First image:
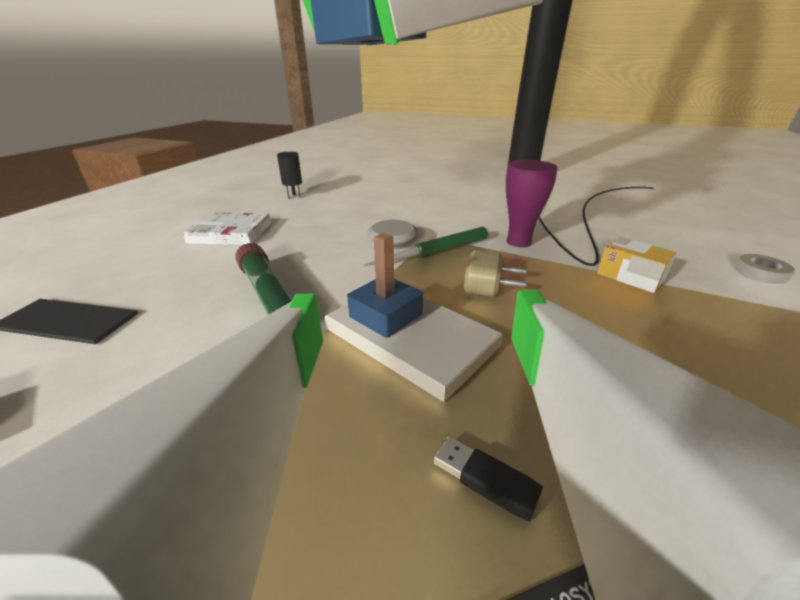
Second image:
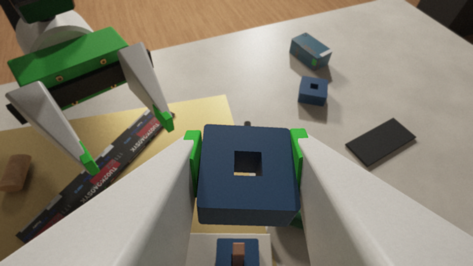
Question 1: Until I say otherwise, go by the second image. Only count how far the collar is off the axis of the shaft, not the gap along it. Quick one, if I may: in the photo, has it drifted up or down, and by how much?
Up, 3.4 mm
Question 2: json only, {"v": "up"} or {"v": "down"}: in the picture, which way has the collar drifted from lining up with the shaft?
{"v": "up"}
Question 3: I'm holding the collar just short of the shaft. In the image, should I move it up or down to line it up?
down
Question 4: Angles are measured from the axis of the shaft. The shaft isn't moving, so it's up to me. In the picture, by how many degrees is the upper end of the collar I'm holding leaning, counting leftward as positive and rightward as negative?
-4°
